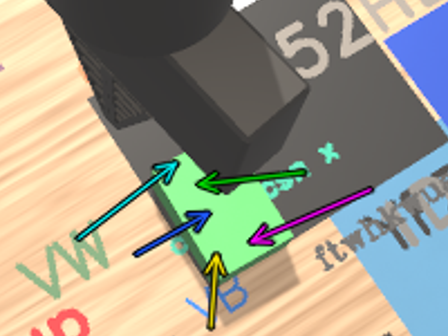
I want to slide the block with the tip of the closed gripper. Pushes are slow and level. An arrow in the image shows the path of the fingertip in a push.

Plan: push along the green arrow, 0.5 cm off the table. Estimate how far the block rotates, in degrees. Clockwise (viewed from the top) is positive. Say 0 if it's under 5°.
-30
